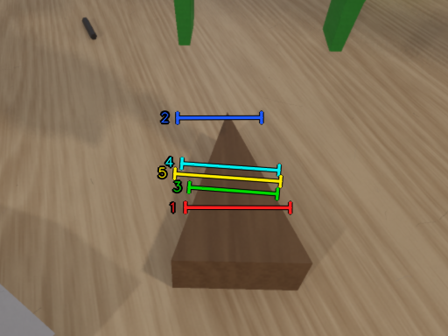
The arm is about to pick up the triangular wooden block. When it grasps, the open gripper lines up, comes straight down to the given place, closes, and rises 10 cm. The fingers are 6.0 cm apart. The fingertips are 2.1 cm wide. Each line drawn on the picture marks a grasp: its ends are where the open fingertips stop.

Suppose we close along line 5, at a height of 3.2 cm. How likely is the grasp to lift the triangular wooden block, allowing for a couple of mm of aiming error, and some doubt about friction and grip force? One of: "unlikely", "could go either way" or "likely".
unlikely
